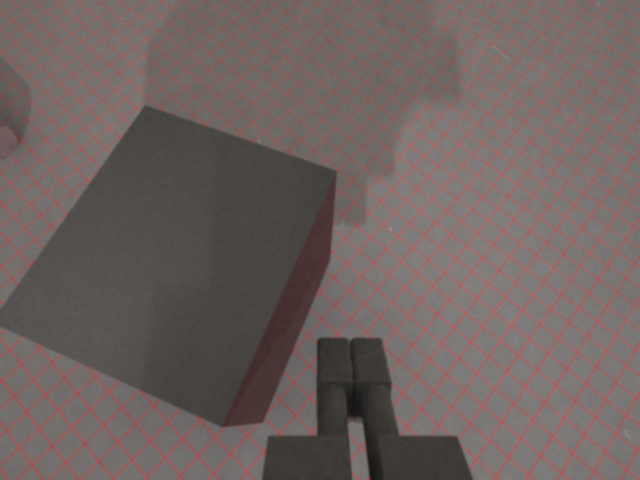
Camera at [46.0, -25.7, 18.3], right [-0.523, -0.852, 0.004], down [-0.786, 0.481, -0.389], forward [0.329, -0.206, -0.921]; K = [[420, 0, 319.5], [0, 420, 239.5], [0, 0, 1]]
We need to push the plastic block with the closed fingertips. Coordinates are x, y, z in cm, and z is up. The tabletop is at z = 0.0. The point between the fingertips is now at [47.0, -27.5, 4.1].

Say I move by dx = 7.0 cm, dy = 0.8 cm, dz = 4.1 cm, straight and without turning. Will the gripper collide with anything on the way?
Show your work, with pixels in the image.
Path of the gripper's tip: [349, 357] to [203, 142]
Height above the table: 4.1 cm to 8.2 cm
After 1.5 cm, a finger hits the plastic block at [292, 303].
Answer: Yes

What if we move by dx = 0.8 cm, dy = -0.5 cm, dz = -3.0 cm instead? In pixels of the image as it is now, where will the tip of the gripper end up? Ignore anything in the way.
[344, 344]

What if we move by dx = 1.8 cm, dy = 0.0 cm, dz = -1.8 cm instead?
[320, 323]
